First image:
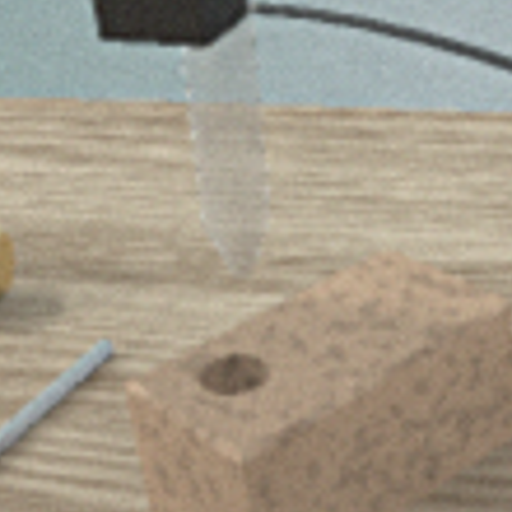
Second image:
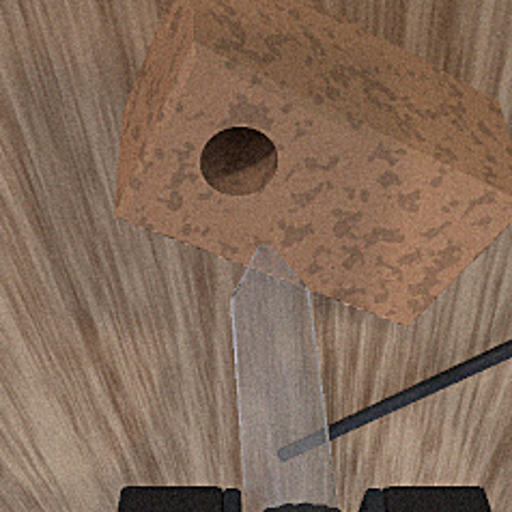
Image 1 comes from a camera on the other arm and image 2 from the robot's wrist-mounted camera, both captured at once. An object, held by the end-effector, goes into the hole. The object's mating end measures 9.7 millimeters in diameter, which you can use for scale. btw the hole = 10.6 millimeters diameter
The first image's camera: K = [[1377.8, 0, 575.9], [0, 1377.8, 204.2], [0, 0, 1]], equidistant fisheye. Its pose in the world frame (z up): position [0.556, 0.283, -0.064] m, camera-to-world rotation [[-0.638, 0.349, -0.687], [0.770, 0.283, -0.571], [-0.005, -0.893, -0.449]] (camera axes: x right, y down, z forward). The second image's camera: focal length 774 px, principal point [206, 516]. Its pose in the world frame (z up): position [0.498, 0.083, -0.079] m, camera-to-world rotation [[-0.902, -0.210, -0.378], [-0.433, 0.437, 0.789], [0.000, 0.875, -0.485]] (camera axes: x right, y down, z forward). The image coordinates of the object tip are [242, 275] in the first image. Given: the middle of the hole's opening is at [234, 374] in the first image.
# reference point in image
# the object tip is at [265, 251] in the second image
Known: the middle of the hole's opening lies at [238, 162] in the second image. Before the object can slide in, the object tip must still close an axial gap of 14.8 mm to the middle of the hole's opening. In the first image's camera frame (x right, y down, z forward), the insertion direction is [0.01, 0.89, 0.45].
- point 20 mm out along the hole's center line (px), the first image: [215, 251]
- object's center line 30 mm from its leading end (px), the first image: [221, 70]
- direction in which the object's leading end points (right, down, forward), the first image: [0.00, 0.91, 0.42]
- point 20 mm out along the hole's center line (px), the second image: [242, 268]
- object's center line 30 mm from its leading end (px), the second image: [285, 445]
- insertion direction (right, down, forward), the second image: [0.00, -0.87, 0.48]
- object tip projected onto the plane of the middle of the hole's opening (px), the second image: [261, 175]
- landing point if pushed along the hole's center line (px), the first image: [255, 364]
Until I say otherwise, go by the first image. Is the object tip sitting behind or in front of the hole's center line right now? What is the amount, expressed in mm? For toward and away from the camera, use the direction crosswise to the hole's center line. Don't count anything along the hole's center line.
behind, 1.7 mm
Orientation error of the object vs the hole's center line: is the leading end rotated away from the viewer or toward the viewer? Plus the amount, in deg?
toward, 1.8 degrees
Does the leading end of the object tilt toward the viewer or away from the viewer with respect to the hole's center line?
toward
